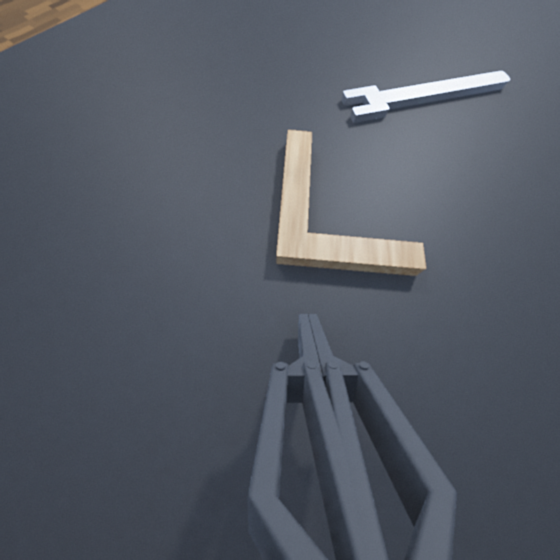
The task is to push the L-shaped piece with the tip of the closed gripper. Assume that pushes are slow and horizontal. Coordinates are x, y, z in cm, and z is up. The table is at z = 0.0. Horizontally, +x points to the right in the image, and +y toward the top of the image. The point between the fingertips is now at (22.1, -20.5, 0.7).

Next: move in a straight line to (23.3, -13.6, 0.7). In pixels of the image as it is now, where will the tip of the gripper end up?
(318, 236)

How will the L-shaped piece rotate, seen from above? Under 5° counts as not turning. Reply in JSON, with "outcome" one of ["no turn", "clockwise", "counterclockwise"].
{"outcome": "no turn"}
